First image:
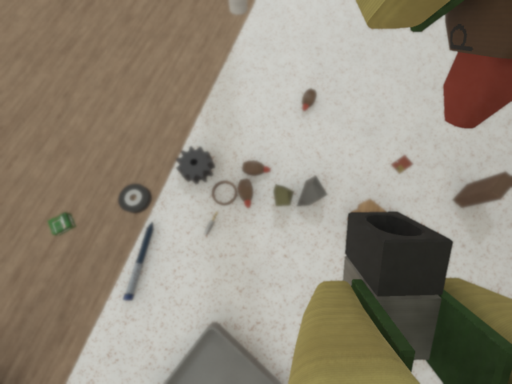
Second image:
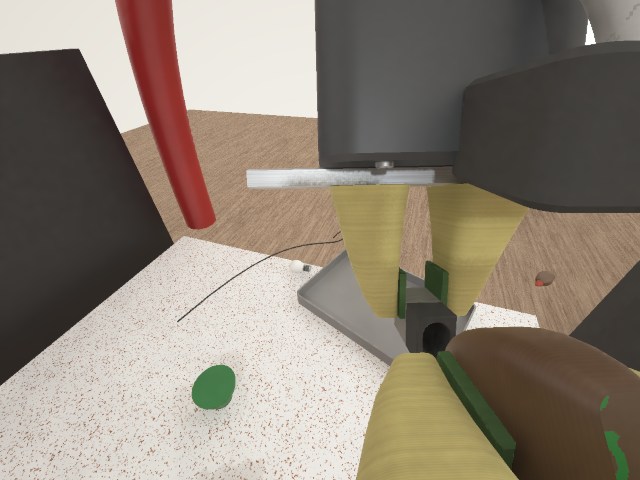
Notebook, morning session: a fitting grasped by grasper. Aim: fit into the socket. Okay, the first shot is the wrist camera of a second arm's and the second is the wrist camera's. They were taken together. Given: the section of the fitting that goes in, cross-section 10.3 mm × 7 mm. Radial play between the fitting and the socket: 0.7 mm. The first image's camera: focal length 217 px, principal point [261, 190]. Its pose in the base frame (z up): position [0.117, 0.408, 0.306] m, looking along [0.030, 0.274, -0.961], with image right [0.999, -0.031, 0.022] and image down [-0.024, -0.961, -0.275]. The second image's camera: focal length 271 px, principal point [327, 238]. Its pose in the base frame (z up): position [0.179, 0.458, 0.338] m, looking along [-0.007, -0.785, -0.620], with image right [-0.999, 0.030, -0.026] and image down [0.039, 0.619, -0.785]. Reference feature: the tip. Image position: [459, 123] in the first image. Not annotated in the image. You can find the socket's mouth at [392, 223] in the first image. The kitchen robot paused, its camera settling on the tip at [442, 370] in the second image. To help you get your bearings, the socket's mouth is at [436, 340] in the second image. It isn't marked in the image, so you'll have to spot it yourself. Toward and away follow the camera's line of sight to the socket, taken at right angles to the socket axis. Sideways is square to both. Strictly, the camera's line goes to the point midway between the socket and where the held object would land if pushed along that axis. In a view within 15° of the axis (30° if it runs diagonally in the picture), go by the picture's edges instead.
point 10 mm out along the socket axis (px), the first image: [398, 176]
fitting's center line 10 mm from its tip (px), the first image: [495, 55]
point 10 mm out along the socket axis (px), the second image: [451, 359]
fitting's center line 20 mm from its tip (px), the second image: [495, 394]
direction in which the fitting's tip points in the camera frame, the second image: [-0.03, 0.27, 0.96]
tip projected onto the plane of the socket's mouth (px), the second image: [415, 329]
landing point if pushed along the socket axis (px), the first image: [439, 229]
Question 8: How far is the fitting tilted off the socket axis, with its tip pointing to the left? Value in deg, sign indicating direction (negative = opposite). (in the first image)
14
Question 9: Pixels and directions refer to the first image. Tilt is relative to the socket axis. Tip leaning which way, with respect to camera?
Away from the camera.
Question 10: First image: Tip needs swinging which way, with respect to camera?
Toward the camera.
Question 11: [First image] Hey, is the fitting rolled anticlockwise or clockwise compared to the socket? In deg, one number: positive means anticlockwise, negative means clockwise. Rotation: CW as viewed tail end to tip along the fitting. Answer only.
0
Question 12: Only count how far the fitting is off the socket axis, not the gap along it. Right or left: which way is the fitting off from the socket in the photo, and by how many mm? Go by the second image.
Left, 3 mm
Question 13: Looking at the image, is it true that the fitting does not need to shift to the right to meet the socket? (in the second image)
No
